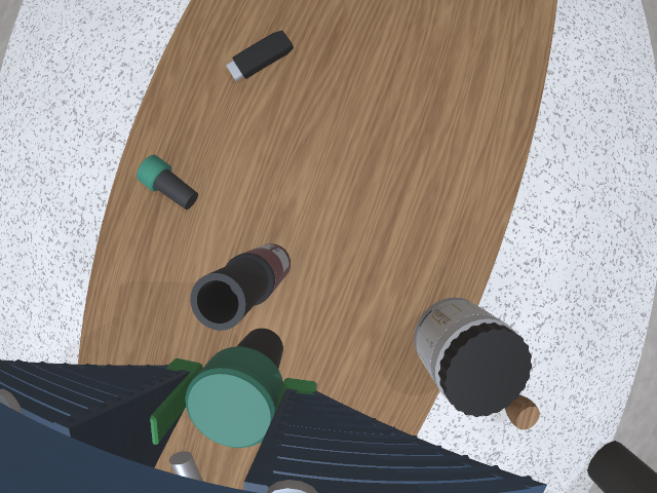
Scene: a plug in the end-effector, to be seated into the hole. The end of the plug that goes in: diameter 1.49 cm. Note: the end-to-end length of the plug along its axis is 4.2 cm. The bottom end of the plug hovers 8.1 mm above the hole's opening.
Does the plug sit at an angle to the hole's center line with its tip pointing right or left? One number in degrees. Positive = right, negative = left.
0

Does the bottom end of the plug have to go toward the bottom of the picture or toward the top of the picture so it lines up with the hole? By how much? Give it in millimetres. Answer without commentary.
Up, 12.8 mm

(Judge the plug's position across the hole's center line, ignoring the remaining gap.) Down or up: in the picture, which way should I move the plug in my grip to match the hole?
up

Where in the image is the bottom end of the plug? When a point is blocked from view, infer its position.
(263, 347)

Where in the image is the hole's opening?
(217, 302)

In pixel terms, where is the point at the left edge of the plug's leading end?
(243, 346)

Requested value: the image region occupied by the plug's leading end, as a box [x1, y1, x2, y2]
[243, 328, 283, 365]

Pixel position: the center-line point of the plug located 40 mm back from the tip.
(230, 407)

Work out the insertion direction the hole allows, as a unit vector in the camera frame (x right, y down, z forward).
[0.01, -0.08, 1.00]

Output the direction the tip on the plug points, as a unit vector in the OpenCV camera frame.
[0.01, -0.08, 1.00]

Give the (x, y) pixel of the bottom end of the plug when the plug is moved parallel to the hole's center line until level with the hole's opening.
(267, 339)

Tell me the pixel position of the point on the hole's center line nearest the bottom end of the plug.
(209, 307)

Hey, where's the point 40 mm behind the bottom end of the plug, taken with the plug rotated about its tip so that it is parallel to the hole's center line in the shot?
(230, 407)
